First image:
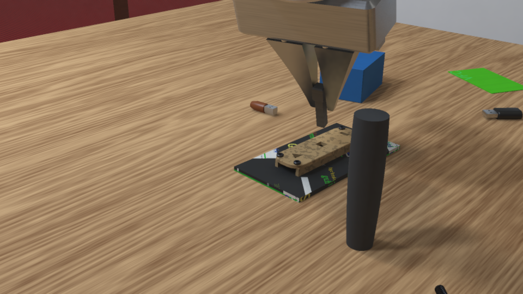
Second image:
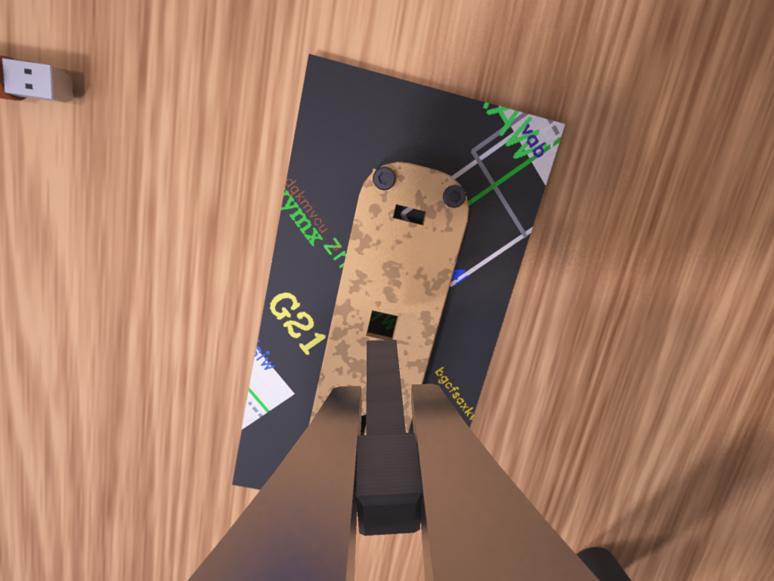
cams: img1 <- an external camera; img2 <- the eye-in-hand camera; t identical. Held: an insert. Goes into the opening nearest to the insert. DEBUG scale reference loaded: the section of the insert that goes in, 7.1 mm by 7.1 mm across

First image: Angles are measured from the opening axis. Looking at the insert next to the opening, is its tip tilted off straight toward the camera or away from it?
Its tip is tilted off away from the camera.

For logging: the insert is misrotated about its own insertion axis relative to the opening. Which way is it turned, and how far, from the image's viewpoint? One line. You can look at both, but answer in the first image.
counterclockwise 14 degrees

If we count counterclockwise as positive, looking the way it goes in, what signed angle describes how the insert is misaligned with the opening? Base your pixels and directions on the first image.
14°

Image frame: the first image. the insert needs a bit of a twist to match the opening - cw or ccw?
cw

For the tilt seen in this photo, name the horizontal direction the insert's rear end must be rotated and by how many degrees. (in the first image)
Right, 5°

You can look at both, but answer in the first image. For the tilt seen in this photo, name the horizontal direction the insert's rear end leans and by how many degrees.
Left, 5°

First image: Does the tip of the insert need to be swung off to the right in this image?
No.
